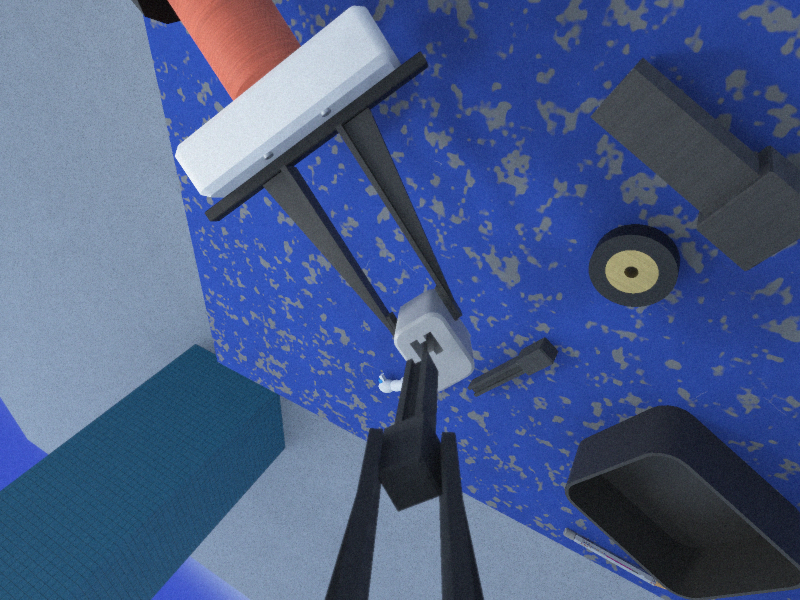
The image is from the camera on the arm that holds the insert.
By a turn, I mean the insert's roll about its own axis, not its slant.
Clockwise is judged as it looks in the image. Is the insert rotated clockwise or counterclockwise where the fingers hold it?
Counterclockwise

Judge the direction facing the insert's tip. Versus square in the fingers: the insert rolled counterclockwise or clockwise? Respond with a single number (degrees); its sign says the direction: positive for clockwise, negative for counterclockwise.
29.2
